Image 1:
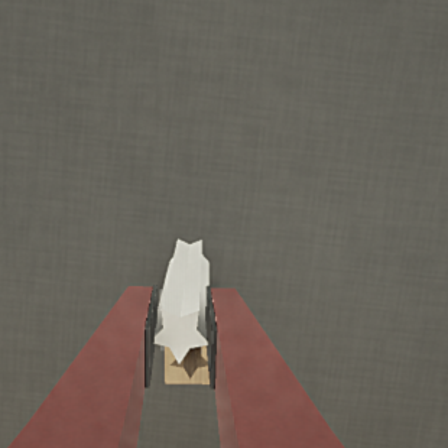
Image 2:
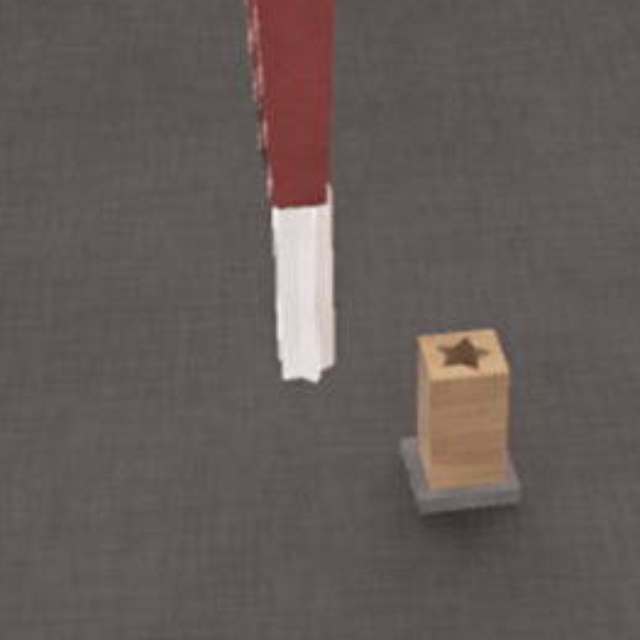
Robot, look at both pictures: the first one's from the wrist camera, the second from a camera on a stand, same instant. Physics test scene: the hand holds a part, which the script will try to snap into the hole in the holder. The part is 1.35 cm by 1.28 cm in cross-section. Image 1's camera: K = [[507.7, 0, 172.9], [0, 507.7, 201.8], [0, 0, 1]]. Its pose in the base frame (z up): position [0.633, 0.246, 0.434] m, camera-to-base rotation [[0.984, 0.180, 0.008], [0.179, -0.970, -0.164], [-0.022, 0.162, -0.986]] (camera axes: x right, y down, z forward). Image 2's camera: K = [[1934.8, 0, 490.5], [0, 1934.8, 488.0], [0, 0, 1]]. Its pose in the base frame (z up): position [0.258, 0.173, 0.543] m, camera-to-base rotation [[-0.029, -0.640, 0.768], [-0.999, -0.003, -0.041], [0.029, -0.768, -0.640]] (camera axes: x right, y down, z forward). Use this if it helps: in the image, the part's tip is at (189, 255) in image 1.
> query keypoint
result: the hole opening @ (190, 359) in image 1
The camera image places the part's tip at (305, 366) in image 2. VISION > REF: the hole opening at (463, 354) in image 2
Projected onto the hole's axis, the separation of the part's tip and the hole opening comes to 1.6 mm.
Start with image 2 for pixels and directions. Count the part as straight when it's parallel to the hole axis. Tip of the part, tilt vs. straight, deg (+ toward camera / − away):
-2°

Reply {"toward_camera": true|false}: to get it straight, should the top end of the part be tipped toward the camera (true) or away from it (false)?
{"toward_camera": false}

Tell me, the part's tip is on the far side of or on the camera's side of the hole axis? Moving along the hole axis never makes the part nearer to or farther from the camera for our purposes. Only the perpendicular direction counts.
camera's side

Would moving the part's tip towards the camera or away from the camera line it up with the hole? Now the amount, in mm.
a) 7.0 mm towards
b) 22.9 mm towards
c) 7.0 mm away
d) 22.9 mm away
c

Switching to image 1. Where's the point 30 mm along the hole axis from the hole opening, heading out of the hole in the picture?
(191, 404)

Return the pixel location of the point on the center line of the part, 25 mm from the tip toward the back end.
(186, 277)

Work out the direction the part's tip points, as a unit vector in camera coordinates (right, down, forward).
[0.06, -0.16, 0.98]

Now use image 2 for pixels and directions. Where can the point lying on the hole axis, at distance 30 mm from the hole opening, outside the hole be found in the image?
(465, 252)

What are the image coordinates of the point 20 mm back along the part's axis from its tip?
(303, 300)

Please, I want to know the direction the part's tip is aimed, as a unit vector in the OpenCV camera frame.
[-0.04, 0.74, 0.67]

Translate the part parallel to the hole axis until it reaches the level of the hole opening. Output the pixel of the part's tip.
(305, 371)

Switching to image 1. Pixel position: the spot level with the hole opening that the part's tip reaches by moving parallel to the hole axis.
(189, 254)
